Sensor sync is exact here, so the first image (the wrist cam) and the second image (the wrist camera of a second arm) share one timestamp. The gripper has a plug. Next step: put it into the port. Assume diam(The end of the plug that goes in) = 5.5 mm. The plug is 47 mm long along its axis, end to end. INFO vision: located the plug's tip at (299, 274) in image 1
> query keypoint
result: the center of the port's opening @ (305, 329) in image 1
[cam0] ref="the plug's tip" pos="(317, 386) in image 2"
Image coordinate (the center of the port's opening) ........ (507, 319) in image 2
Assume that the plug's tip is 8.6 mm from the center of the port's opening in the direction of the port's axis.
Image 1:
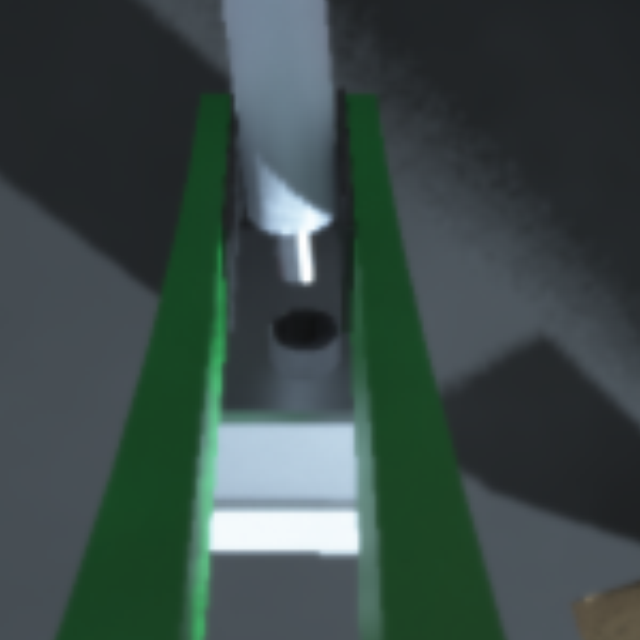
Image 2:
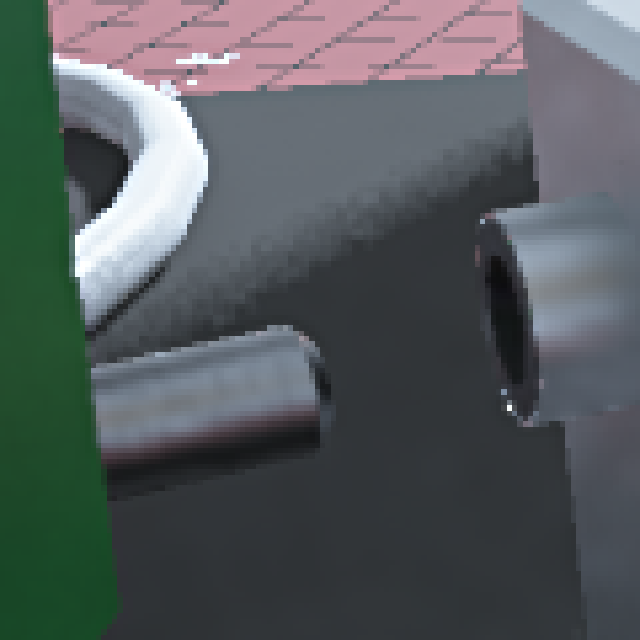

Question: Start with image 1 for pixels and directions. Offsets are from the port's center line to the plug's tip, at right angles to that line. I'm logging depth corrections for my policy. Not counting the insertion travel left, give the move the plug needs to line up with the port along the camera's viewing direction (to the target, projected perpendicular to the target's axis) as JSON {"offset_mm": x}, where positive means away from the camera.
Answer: {"offset_mm": -1.0}
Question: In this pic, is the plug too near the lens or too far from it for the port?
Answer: Too far
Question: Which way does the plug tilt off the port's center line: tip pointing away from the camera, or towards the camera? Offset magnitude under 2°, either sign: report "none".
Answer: none
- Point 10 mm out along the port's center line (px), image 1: (306, 271)
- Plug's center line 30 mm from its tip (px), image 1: (281, 76)
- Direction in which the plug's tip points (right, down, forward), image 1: [0.14, 0.85, 0.50]
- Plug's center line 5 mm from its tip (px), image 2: (201, 412)
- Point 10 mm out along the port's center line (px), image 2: (278, 364)
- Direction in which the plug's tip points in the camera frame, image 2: [0.91, -0.18, 0.37]
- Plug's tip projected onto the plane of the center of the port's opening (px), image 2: (515, 347)
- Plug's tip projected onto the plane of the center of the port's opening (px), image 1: (298, 325)
